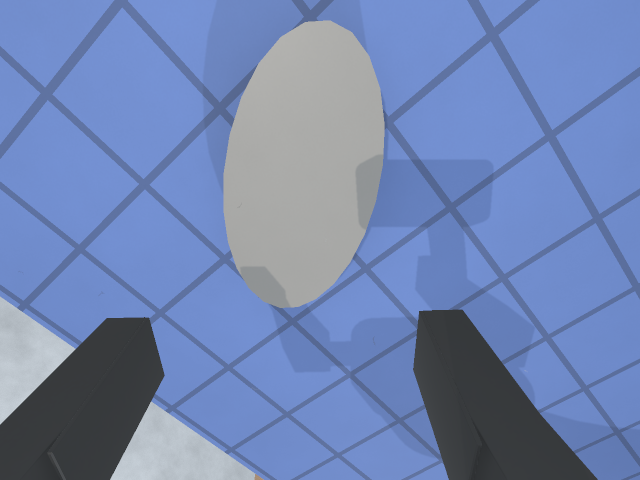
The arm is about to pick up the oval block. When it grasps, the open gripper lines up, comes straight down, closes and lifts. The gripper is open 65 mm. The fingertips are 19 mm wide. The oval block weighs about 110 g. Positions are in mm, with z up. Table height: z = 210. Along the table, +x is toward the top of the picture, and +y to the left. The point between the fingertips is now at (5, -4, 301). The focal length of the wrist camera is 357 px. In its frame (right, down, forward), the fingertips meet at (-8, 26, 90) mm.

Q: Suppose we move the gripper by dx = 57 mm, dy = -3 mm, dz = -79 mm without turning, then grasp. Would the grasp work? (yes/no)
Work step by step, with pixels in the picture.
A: Open fingertips: (221, 91) and (388, 86)
Their height above the table: 11 mm
Way in: clear.
The fingers overlap it by 8 mm from their tips.
Width at the pads: 55 mm
Once gripped, the pads press on it about 15° from head-on.
Weight: about 110 g
Center of mass: (302, 181), 37 mm horizontally from the middle of where it's gripped
The pads can hold that.
Answer: yes

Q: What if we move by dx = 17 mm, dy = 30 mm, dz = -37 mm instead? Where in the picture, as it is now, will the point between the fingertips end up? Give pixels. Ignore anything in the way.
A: (201, 225)

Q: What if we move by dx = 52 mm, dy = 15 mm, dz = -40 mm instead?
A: (239, 113)
